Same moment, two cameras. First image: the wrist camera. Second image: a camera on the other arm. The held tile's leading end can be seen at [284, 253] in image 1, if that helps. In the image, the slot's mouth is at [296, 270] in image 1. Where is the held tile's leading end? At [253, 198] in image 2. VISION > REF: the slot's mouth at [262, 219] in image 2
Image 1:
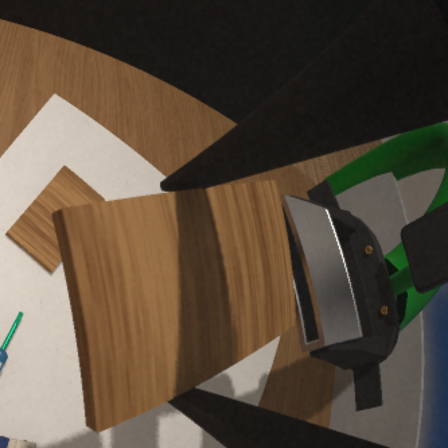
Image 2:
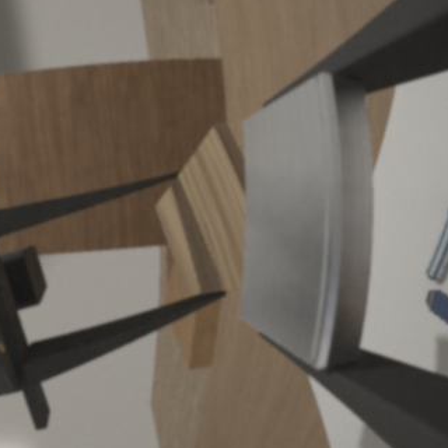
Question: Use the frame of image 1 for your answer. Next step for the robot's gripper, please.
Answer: Tilt the held tile's rear end 12.0 degrees up in the image and 6.6 degrees away from the camera, pivoting on its tip. Twist it 19.2 degrees counterclockwise, as seen from its rear end. Move the held tile 5.7 mm down in the image and 2.8 mm toward the camera. Then slide it straight in.
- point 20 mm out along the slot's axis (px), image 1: [270, 268]
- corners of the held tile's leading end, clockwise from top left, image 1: [265, 182], [276, 179], [296, 324], [285, 323]
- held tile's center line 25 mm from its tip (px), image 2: [225, 217]
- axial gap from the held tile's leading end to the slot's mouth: 6.3 mm
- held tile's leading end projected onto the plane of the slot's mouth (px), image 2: [262, 197]
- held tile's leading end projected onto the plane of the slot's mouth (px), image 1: [292, 254]

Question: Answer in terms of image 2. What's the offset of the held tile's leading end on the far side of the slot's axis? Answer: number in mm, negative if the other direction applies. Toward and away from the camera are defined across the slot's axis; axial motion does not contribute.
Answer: 0.3
